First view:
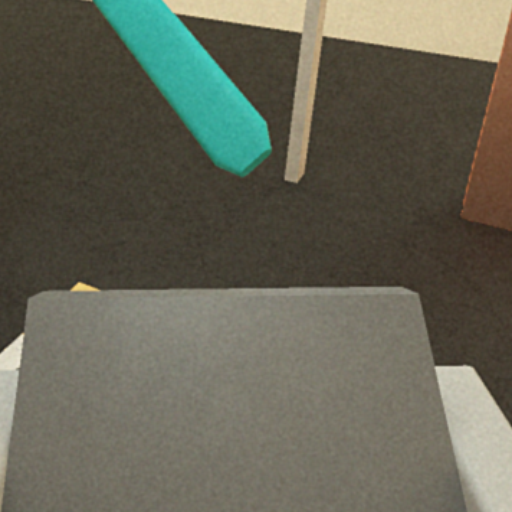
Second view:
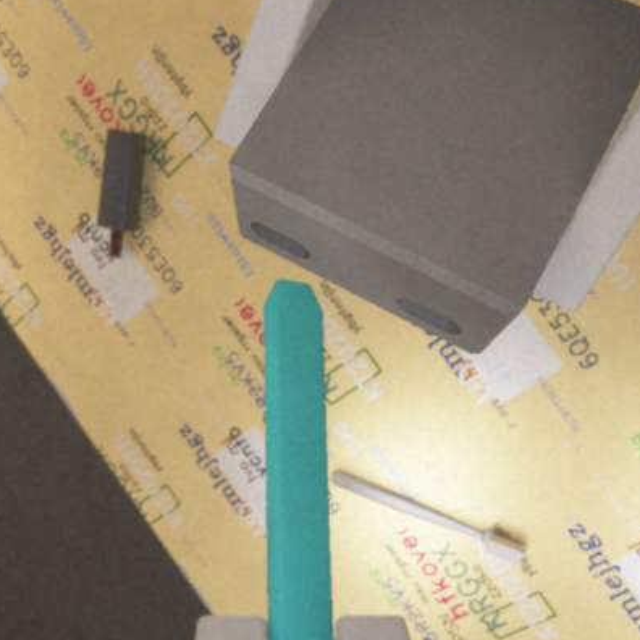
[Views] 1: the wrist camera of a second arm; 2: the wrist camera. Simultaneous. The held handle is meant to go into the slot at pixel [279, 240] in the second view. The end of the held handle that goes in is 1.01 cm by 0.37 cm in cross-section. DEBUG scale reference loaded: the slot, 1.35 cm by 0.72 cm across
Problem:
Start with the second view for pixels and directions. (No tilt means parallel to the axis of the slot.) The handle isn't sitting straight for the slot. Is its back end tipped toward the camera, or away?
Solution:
Toward

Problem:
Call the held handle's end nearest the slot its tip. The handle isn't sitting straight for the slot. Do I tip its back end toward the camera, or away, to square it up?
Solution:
Away

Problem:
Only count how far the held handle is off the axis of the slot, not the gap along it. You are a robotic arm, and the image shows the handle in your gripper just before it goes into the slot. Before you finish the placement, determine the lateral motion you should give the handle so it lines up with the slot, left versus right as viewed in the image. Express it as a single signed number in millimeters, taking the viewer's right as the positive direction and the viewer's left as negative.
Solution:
-6 mm

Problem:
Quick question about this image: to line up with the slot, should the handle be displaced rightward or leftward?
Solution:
It should be displaced leftward.

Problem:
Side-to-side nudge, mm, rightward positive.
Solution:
-6 mm

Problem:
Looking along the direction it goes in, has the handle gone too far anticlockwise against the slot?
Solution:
No

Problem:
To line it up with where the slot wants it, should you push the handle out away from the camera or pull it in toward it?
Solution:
Push out

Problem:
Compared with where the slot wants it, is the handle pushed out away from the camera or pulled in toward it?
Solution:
Pulled in

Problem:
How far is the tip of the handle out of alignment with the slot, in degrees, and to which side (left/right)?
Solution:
30 degrees, left

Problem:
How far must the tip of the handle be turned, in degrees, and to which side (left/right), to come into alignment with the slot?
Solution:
30 degrees, right

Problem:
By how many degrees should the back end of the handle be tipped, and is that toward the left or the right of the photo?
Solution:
30°, toward the left.
